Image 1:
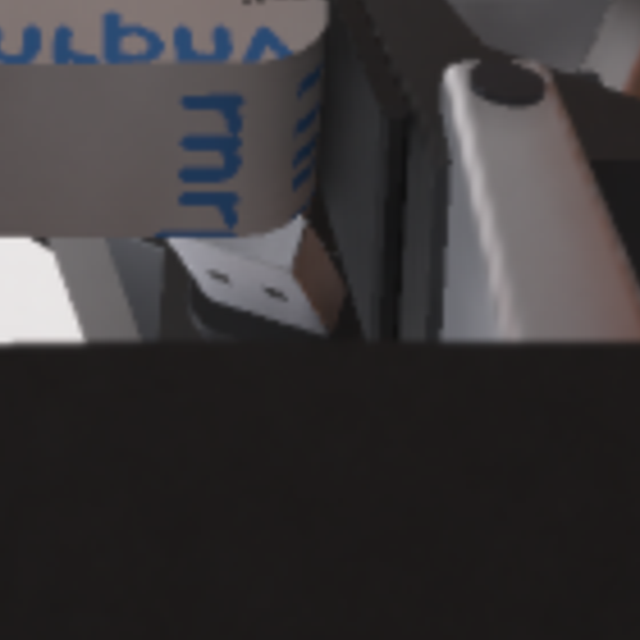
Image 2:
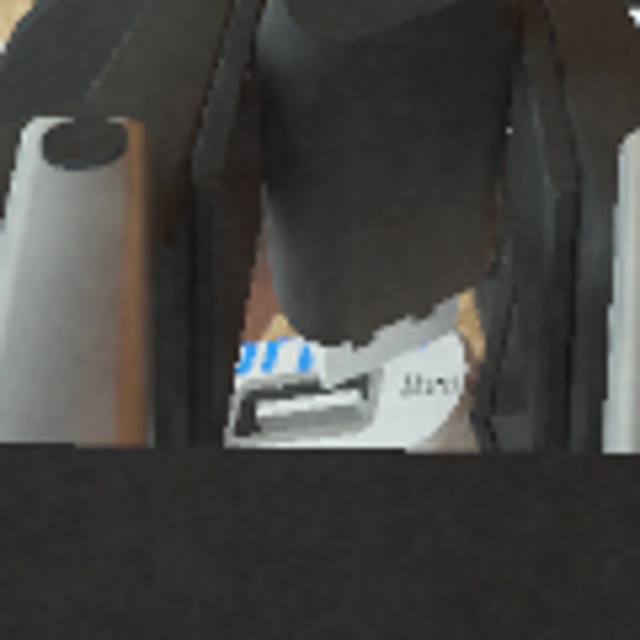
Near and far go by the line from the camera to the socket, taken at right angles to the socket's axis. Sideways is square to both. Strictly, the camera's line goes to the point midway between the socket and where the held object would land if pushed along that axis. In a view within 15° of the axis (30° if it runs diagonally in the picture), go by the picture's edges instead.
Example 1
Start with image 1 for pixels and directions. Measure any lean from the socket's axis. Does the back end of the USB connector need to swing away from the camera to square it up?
No
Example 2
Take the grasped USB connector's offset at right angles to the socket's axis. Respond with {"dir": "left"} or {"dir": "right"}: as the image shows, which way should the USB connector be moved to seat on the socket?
{"dir": "left"}
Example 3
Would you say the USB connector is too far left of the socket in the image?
No
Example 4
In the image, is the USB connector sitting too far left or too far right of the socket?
Right
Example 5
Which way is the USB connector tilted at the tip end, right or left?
Left
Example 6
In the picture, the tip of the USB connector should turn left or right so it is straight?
right
